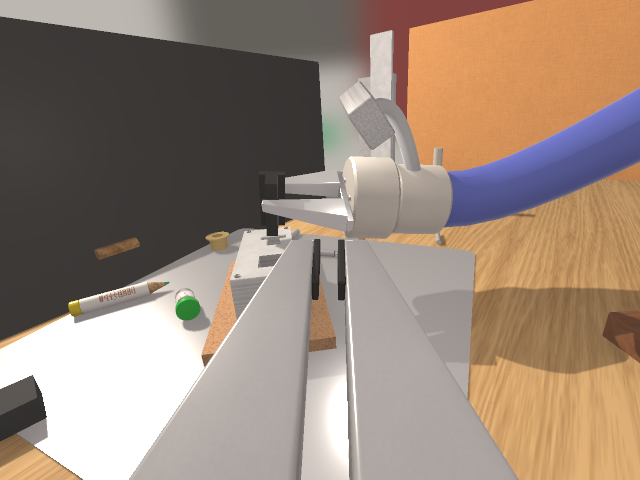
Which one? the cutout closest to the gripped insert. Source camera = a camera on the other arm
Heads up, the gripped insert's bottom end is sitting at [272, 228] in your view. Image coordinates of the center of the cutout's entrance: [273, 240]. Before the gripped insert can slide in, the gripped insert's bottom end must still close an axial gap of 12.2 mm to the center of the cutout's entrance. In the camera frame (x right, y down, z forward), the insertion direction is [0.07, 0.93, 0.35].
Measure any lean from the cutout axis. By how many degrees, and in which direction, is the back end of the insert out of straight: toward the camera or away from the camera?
19°, toward the camera
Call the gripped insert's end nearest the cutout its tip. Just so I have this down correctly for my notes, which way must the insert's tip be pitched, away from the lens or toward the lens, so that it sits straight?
Toward
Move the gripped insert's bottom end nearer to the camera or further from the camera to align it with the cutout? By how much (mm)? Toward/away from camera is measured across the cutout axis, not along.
Can't tell exactly from this view: probably between 6.0 mm nearer and 7.0 mm further. I'd look again from closer, or from another side.
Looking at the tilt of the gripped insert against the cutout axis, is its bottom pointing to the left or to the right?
left
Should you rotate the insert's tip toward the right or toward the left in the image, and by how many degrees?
Toward the right, 5°
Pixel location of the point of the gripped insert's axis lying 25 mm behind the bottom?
[272, 208]
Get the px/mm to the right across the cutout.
1.0
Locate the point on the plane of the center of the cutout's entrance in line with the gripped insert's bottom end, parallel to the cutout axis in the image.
[274, 239]
